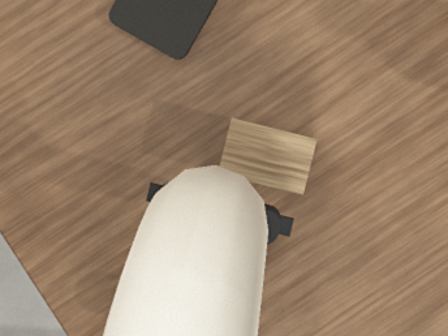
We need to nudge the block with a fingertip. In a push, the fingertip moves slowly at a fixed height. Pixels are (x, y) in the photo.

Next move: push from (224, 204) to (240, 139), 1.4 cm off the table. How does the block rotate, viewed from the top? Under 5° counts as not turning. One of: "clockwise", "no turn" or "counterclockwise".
clockwise
